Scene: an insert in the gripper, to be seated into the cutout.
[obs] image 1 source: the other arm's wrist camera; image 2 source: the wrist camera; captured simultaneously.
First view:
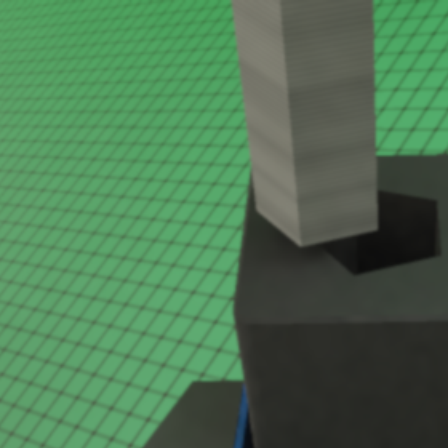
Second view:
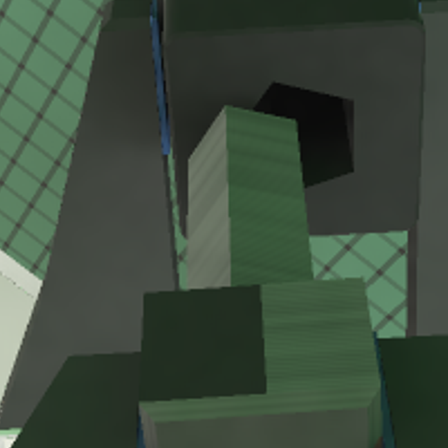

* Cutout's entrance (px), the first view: (377, 228)
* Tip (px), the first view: (322, 208)
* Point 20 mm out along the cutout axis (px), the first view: (374, 11)
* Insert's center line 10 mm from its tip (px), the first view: (316, 103)
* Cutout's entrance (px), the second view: (297, 139)
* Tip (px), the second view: (248, 155)
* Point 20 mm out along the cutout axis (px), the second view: (310, 263)
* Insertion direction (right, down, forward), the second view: [-0.04, -0.66, 0.75]
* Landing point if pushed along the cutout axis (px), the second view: (247, 142)
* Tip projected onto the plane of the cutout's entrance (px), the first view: (324, 229)
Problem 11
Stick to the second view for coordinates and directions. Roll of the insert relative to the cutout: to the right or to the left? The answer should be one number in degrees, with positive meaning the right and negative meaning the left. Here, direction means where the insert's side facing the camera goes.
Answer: -1.1
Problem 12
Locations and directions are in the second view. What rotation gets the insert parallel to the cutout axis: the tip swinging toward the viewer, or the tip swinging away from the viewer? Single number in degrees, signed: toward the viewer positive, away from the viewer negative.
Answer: 2.2
